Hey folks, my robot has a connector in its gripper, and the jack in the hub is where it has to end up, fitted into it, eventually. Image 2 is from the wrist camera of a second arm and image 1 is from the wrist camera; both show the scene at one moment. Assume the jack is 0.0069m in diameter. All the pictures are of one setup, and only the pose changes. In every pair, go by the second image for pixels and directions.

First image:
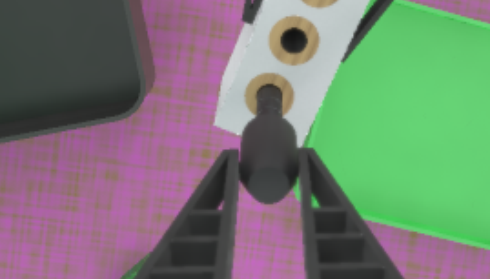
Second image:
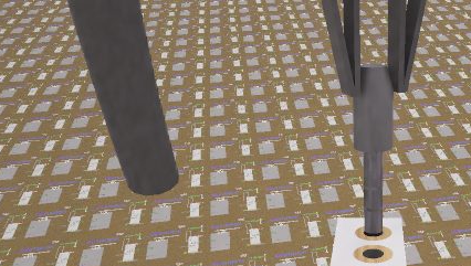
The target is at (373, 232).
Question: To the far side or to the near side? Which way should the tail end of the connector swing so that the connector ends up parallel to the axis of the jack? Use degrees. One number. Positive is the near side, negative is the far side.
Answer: 0

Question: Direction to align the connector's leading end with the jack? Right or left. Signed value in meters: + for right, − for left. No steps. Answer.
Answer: 0.000
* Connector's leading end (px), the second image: (373, 232)

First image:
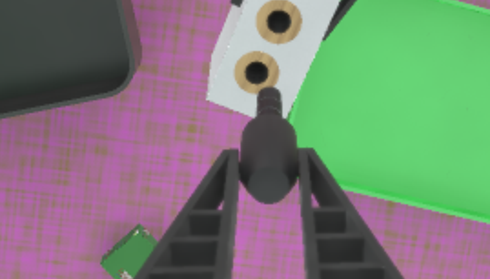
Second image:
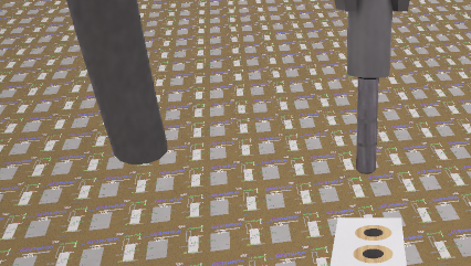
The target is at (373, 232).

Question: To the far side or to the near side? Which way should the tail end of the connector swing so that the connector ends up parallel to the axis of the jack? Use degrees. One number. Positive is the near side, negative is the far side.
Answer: -1

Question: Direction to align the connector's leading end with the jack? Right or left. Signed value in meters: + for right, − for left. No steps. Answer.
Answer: 0.002
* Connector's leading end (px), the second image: (365, 171)

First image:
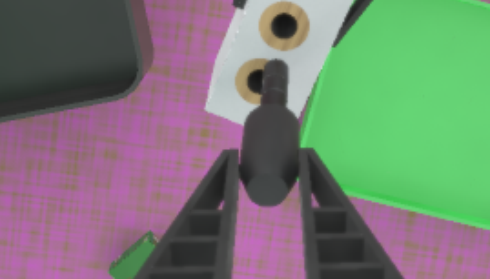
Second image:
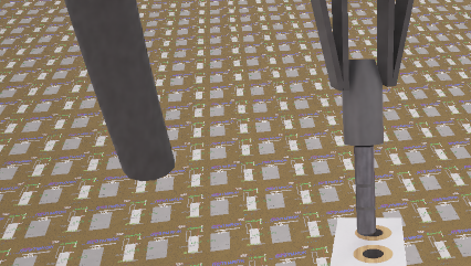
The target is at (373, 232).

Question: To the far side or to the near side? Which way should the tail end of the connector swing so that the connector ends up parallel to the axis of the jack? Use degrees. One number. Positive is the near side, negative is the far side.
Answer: 8

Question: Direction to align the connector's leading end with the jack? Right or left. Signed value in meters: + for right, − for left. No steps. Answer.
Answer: 0.002
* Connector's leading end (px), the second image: (366, 234)

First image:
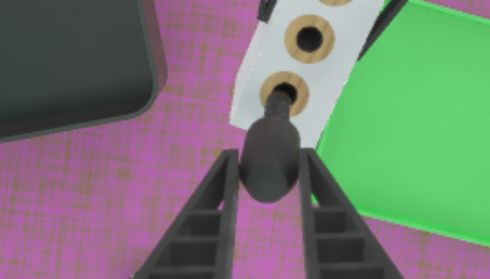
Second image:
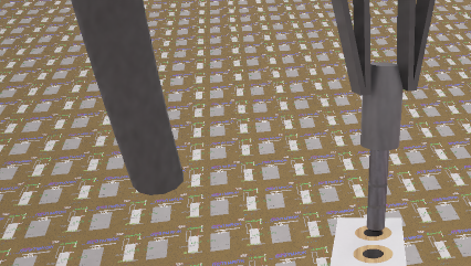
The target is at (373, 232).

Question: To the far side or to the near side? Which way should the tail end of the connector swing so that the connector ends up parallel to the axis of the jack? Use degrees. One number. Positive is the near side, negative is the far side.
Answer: -1

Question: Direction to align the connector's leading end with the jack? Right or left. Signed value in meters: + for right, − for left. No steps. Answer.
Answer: -0.001
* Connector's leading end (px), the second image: (375, 229)
